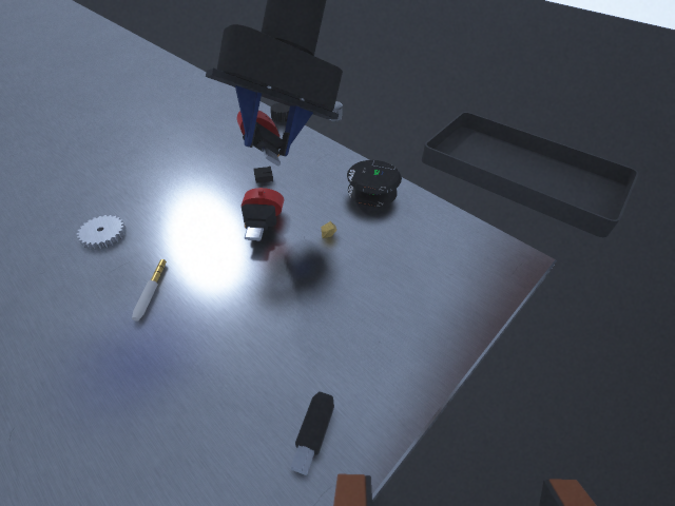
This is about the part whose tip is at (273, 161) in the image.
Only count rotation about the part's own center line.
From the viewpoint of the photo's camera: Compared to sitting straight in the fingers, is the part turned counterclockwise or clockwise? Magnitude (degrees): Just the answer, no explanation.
17° clockwise
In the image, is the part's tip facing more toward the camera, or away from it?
Toward
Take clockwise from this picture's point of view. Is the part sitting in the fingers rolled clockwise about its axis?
Yes
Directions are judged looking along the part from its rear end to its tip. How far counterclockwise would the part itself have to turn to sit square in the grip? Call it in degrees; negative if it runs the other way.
-17
